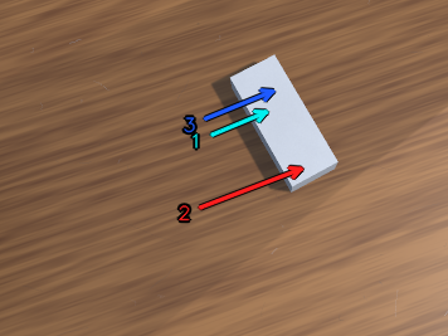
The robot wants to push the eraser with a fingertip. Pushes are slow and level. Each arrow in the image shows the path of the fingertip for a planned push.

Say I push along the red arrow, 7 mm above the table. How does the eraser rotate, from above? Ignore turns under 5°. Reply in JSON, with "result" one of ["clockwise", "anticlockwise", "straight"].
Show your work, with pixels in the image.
The push goes from [200, 207] to [300, 169].
In the image, it goes mostly right.
The center of mass is at [282, 123].
The push's line passes below the center of mass.
Pushing right, below the center of mass, turns it counterclockwise.
Answer: {"result": "anticlockwise"}
